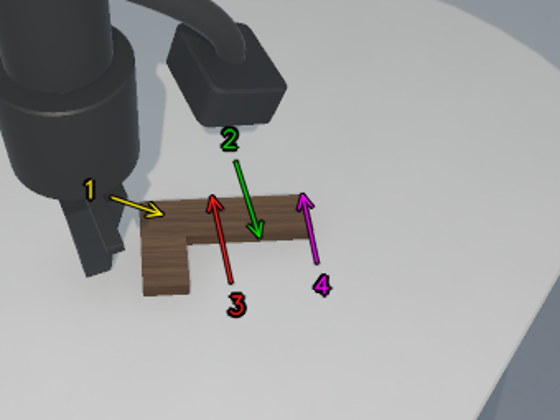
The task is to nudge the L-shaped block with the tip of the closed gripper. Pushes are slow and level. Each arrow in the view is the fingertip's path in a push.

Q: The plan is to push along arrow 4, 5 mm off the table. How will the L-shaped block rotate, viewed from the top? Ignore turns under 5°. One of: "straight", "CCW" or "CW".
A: CCW
